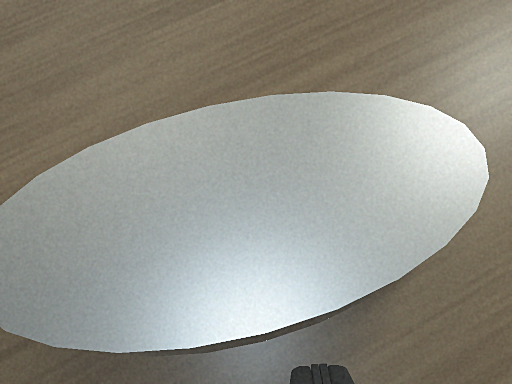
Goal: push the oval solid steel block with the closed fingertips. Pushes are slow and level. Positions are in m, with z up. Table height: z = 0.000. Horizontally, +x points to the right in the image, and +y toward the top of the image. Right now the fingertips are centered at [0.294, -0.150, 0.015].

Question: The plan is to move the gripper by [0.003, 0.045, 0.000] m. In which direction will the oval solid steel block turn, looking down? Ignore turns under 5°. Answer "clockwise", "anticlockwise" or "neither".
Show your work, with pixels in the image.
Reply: The push goes from [318, 375] to [321, 234].
In the image, it goes mostly up.
The center of mass is at [238, 228]. Projected to the push's height, it's at [239, 232].
The push's line passes right of the center of mass.
Pushing up, right of the center of mass, turns it counterclockwise.
Answer: anticlockwise
